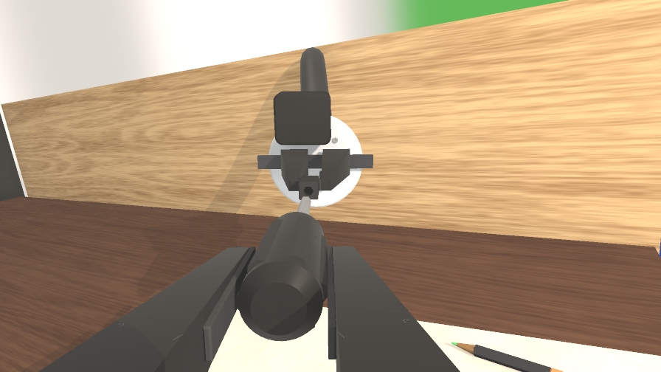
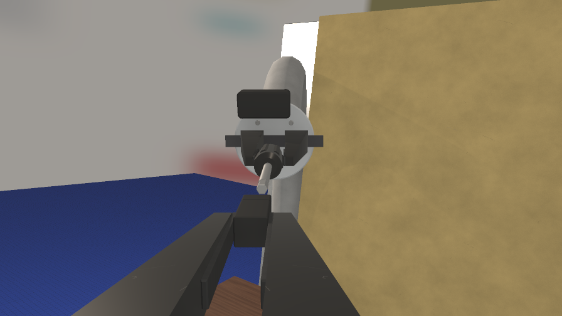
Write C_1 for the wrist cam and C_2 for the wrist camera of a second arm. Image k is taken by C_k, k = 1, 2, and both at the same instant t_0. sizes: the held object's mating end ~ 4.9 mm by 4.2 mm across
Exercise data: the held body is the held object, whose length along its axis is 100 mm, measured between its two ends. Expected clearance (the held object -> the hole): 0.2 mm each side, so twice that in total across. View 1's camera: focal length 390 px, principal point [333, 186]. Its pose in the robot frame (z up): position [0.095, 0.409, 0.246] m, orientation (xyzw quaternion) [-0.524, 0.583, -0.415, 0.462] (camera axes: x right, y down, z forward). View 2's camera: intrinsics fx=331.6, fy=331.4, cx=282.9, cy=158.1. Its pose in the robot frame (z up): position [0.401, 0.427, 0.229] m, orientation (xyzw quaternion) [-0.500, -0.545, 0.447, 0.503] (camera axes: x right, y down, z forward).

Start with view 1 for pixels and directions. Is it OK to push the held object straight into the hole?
Yes. It's lined up and straight, so slide it straight in.
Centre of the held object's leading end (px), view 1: [305, 201]
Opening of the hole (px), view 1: [308, 191]
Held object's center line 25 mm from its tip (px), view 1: [302, 214]
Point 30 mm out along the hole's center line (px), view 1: [305, 203]
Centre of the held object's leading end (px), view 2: [261, 189]
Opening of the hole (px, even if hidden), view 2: [257, 206]
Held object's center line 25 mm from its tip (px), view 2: [265, 176]
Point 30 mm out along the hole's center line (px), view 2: [262, 186]
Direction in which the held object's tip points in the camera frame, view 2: [0.00, 0.16, -0.99]
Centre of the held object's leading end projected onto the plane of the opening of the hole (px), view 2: [257, 206]
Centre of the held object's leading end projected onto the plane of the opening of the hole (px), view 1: [308, 191]
